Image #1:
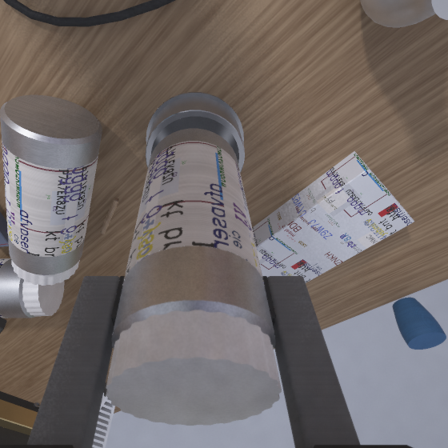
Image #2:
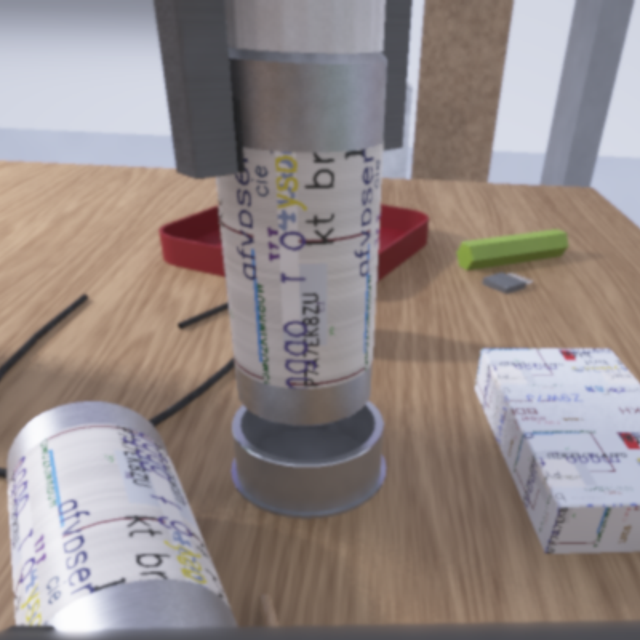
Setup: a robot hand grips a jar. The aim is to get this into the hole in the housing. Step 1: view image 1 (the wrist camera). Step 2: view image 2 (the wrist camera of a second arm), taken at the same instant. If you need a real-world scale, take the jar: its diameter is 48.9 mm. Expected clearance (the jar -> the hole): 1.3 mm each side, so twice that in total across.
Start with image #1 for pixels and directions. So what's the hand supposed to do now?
It's lined up and straight, so push it straight in.
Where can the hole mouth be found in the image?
(195, 159)
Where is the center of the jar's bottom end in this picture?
(193, 169)
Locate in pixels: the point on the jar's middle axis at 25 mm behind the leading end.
(193, 195)
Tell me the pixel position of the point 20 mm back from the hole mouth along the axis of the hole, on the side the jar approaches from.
(195, 178)
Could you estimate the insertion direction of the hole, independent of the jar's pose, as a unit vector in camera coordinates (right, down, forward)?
[0.00, -0.67, 0.75]
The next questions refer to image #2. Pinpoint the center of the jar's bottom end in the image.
(304, 393)
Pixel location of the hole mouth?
(308, 420)
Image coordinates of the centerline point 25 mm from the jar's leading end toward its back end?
(303, 330)
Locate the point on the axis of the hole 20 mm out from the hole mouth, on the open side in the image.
(307, 374)
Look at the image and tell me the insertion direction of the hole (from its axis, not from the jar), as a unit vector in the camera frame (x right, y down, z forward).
[-0.04, 0.79, 0.61]
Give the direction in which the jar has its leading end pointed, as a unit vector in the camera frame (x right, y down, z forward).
[-0.04, 0.79, 0.61]
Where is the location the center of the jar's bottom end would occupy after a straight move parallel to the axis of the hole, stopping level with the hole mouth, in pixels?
(305, 421)
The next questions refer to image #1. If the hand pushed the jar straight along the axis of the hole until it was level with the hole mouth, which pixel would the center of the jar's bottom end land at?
(193, 158)
